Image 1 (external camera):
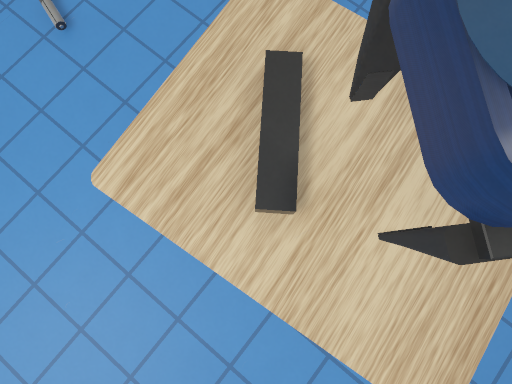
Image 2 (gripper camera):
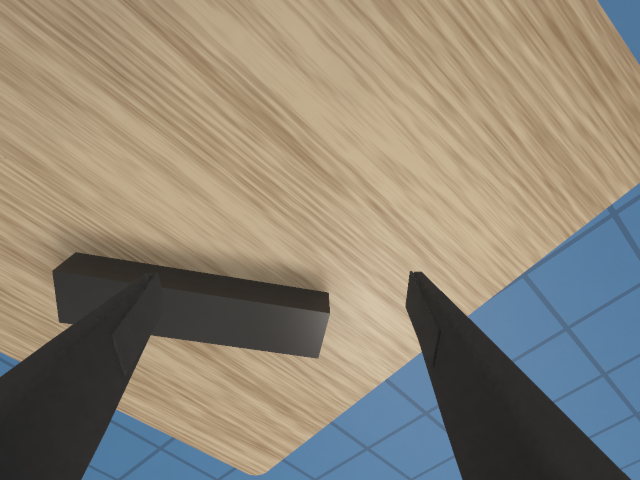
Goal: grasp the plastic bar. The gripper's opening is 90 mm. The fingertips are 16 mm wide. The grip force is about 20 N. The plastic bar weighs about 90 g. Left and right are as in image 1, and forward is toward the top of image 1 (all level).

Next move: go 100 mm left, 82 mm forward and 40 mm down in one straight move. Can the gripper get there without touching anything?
Yes.
